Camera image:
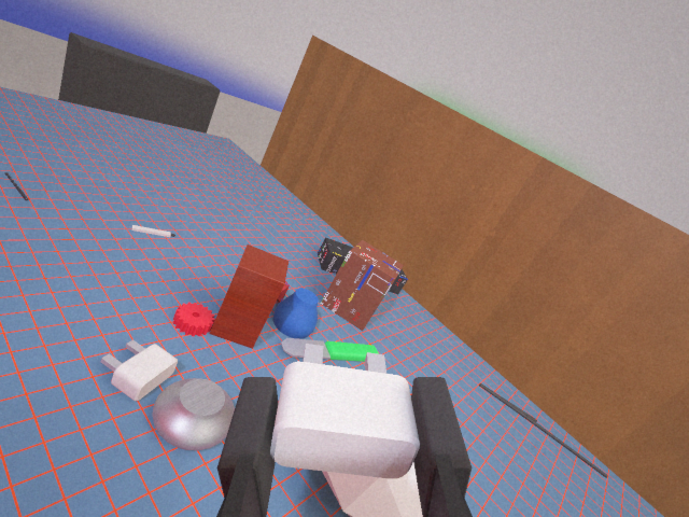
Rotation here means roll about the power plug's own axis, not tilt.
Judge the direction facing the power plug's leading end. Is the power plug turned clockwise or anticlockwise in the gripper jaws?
anticlockwise
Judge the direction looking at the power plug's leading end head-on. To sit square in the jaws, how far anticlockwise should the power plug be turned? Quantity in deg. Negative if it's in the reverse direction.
-10.9
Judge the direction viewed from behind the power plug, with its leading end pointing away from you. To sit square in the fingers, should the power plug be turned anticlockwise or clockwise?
anticlockwise
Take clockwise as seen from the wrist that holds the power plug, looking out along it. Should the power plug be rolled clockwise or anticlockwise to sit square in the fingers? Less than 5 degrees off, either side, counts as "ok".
anticlockwise
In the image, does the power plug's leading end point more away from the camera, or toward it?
away
